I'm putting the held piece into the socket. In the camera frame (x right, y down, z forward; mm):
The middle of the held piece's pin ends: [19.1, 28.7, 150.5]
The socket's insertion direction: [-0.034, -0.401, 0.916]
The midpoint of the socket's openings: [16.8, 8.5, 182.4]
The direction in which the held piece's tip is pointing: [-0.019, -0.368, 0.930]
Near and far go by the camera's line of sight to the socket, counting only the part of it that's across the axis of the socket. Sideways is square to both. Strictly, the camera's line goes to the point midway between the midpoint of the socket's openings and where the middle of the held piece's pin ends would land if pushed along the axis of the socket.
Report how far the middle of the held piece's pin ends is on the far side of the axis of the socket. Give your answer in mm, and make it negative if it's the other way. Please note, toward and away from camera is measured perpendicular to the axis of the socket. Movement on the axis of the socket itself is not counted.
6

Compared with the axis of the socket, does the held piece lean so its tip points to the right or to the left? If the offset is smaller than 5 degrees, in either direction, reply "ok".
ok

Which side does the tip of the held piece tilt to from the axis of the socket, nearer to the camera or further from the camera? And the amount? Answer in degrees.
Further, 2 degrees
